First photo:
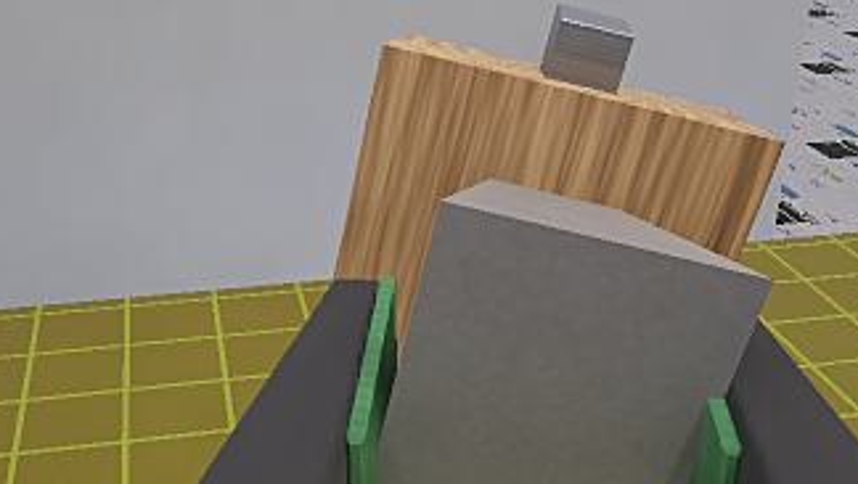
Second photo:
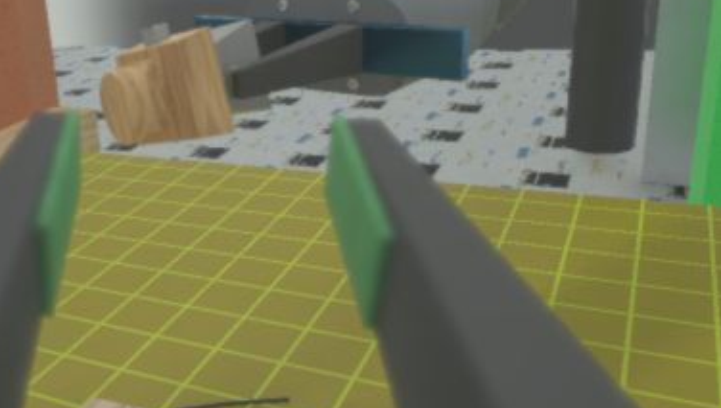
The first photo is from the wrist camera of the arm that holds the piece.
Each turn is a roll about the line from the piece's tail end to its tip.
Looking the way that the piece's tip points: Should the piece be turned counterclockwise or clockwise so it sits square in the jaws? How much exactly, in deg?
counterclockwise, 13 deg
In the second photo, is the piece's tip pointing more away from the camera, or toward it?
toward
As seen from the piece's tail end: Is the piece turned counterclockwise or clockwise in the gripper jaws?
clockwise
